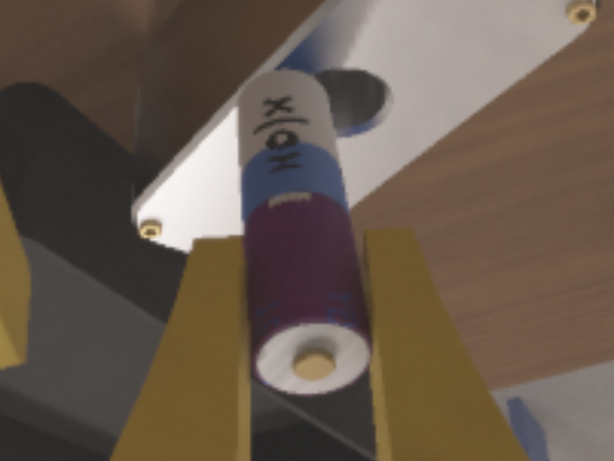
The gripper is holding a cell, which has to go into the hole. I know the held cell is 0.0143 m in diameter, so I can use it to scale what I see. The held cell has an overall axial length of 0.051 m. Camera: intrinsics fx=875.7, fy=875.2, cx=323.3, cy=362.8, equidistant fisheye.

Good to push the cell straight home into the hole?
No. Swing the cell's back end 2° left and 13° away from the camera, pivoting on its tip. Shift the cell 9.0 mm right and 2.7 mm away from the camera. Then push it straight in.
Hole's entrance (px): (340, 104)
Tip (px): (282, 106)
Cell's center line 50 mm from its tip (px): (313, 360)
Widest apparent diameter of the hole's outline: 93 px
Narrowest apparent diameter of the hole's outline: 61 px
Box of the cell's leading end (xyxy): [236, 68, 328, 142]
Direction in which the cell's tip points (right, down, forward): [-0.10, -0.78, 0.61]
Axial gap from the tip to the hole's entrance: 1.6 mm
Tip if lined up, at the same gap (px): (341, 112)
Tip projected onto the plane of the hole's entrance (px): (281, 98)
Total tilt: 13°
